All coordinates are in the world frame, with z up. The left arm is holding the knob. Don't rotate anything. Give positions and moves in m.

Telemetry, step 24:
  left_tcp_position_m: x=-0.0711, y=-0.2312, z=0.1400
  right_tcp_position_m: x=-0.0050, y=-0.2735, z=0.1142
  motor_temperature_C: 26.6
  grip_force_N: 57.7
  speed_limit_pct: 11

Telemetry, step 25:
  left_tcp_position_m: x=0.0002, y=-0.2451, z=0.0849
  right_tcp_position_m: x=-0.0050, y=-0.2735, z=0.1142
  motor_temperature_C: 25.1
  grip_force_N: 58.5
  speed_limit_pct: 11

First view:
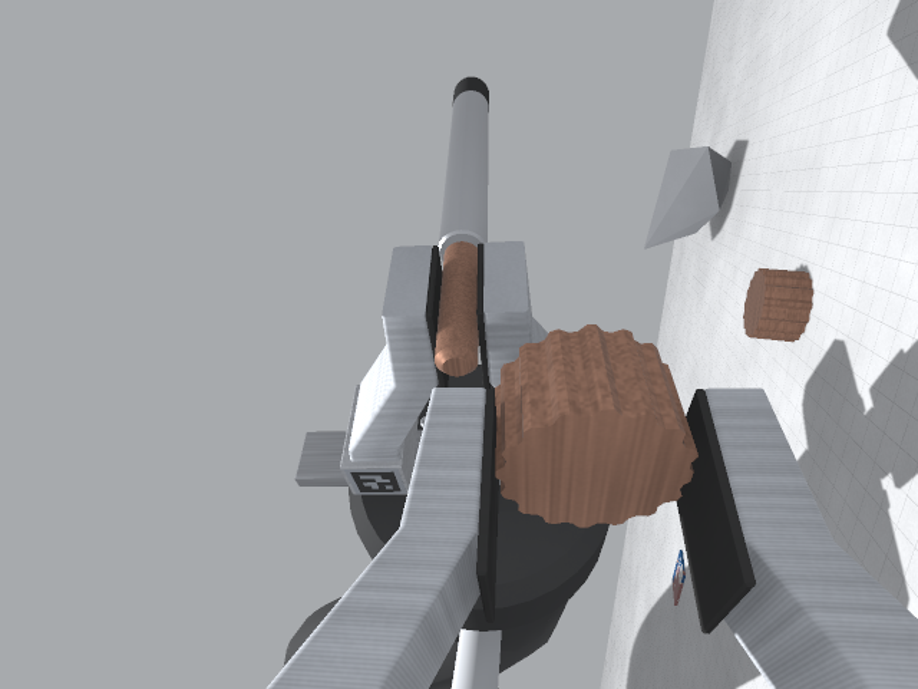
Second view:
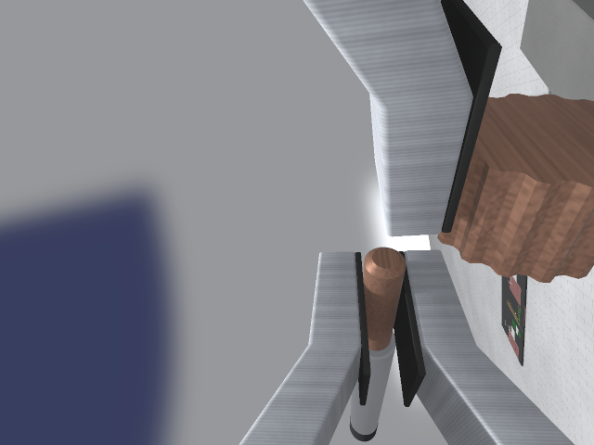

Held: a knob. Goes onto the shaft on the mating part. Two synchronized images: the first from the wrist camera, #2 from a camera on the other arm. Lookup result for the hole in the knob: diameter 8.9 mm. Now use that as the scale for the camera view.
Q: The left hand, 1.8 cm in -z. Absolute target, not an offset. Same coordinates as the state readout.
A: x=0.0002, y=-0.2451, z=0.0669
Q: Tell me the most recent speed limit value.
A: 11%
